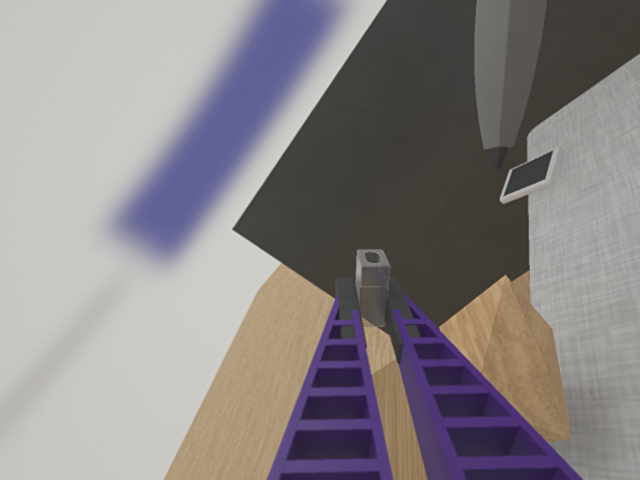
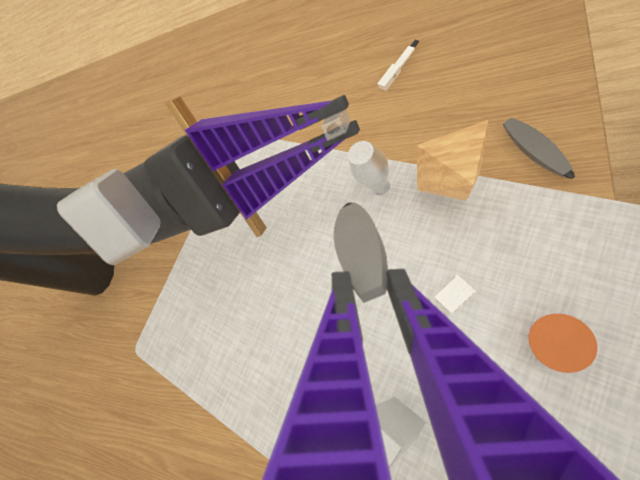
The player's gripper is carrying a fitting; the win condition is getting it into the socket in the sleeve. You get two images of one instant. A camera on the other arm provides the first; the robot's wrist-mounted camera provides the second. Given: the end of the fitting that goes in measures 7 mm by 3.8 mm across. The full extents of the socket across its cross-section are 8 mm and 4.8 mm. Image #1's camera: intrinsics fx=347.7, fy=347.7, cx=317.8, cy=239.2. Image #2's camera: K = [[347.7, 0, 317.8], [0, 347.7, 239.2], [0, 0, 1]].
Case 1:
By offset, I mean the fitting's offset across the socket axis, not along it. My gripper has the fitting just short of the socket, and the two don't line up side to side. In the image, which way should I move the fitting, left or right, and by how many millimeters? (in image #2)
Left, 21.2 mm
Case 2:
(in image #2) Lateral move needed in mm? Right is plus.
-21.2 mm
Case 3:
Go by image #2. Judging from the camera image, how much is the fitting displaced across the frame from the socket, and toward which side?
21.2 mm toward the right
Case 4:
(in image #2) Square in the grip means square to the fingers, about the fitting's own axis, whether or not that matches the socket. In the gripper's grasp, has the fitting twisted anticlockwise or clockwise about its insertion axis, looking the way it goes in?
Anticlockwise
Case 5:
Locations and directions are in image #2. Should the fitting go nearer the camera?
Yes
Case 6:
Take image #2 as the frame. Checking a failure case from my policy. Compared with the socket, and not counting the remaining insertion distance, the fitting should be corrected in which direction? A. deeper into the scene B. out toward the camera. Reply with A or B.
B
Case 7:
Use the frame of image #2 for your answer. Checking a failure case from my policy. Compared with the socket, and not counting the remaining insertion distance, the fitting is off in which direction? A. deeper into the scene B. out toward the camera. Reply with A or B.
A
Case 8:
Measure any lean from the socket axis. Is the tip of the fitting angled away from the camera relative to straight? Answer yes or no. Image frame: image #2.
yes
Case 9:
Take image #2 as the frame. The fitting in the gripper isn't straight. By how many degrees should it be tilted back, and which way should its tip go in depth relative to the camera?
9.9°, tip toward the camera
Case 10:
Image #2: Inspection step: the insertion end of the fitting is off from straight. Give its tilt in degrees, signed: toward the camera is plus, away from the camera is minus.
-9.9°
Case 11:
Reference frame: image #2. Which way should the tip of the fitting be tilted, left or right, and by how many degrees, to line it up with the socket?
Right, 10.3 degrees
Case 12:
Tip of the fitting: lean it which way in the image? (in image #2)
Right
